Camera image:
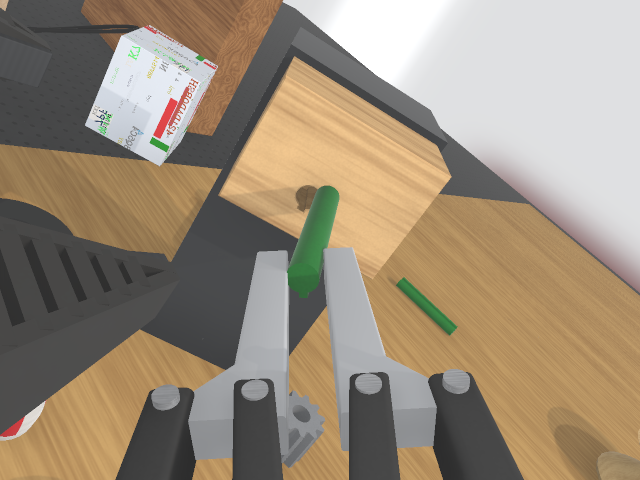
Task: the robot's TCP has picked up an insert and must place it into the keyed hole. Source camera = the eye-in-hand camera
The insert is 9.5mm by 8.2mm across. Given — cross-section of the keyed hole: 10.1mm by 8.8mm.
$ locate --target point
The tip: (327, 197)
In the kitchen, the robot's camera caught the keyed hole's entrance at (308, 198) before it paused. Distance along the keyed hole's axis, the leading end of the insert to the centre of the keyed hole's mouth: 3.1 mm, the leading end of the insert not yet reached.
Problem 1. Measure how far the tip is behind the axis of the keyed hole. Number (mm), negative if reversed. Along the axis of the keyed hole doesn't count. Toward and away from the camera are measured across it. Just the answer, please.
-2.5
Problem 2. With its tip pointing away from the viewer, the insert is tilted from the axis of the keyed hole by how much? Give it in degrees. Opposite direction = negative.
3
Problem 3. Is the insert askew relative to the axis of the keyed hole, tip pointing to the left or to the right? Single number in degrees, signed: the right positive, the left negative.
5
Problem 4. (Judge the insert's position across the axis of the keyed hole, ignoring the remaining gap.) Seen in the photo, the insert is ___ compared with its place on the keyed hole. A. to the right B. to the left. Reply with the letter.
A
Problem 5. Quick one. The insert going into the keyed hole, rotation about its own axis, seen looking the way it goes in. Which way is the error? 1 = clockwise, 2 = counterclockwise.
2
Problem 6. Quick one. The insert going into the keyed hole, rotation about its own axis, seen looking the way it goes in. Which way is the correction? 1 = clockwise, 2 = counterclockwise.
1
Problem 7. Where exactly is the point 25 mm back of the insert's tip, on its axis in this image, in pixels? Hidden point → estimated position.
(318, 226)
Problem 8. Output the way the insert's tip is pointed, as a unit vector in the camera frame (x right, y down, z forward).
[0.12, -0.41, 0.90]
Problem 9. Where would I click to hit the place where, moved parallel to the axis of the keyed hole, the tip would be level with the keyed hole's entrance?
(327, 193)
